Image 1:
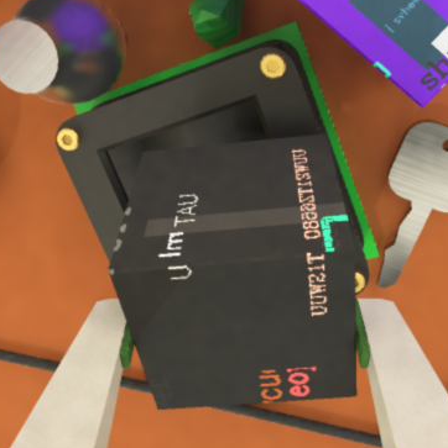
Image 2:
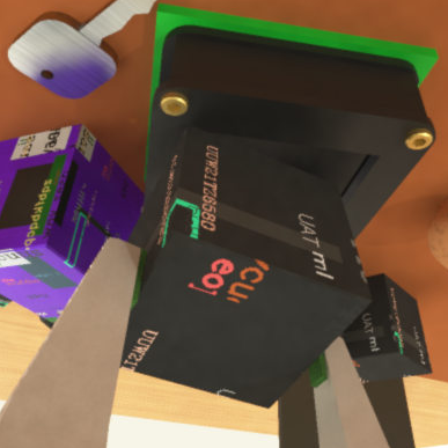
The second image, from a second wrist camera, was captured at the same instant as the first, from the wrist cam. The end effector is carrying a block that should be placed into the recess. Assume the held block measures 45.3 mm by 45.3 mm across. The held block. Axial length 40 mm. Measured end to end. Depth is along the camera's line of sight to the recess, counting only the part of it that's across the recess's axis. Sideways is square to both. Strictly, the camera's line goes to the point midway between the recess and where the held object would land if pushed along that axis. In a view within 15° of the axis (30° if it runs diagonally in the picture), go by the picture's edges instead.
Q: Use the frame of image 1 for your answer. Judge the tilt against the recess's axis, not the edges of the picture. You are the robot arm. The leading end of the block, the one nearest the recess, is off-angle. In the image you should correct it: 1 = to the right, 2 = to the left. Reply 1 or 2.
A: 1
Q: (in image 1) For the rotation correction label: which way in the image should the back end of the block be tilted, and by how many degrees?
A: Left, 14.0°
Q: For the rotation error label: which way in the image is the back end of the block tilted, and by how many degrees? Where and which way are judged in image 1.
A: Right, 14.0°
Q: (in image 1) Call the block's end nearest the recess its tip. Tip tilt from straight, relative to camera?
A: 12.5° toward the camera.
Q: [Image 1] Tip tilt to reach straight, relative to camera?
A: 12.5° away from the camera.
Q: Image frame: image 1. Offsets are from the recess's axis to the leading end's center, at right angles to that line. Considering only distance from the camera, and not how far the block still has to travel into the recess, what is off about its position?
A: It is too close to the camera
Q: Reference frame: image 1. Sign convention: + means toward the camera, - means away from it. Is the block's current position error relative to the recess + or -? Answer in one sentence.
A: The error is +.
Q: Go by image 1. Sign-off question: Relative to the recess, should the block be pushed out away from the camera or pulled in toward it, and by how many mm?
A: Out away from the camera, 7 mm
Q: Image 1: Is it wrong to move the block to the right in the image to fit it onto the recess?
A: Yes
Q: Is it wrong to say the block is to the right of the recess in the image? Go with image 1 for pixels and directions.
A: No
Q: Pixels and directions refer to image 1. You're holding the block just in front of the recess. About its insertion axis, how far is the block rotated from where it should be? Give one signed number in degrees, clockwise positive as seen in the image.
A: +15.6°
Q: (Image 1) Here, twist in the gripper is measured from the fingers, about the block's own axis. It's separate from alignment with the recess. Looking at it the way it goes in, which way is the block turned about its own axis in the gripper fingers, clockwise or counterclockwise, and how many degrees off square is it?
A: 6.6° counterclockwise
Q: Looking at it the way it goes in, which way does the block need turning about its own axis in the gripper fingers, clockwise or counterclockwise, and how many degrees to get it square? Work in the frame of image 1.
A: 6.6° clockwise
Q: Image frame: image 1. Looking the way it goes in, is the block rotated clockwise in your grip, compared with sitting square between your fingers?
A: No
